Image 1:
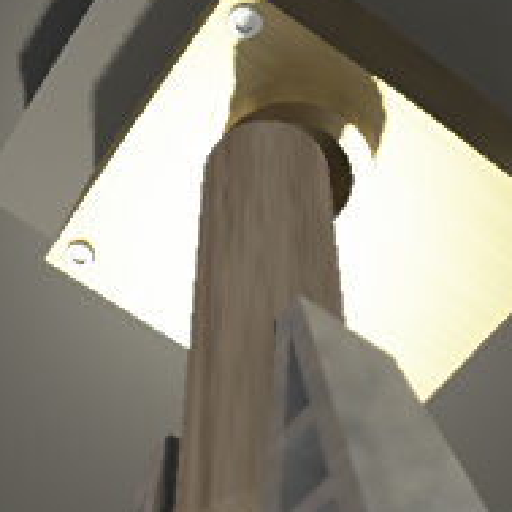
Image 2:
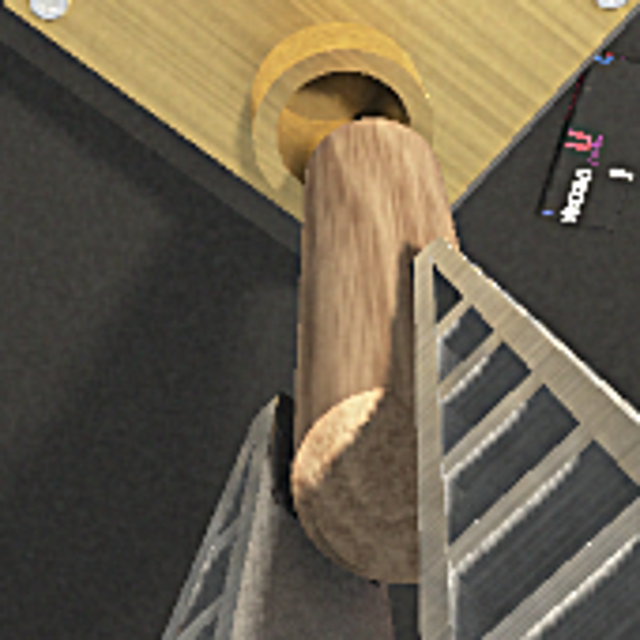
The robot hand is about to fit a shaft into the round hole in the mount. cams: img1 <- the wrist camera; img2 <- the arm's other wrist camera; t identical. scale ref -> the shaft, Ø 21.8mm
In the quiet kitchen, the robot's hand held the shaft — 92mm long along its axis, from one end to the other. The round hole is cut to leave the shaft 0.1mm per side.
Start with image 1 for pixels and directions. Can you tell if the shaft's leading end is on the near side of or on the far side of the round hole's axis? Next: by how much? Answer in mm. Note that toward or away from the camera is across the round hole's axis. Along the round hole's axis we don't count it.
near side, 3.6 mm
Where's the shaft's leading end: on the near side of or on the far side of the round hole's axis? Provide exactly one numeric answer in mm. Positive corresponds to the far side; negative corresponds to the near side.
-3.6
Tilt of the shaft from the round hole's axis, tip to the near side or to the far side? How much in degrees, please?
near side, 4°
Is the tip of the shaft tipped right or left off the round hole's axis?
left
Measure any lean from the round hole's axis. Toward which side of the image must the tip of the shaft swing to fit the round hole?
Right
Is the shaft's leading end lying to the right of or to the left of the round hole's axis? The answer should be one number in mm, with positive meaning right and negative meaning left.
-5.0
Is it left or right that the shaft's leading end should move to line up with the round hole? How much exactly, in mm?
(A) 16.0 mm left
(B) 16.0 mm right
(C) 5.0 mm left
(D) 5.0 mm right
D
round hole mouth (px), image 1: [293, 179]
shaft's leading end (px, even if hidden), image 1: [265, 172]
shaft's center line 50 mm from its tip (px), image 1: [268, 343]
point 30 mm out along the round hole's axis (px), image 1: [281, 255]
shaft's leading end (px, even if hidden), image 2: [372, 180]
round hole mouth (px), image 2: [343, 134]
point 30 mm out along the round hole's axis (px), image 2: [363, 215]
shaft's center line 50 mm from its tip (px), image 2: [385, 315]
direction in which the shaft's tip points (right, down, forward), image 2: [0.06, -0.22, 0.97]
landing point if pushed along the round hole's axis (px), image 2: [367, 160]
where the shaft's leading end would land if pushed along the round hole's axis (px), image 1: [269, 155]
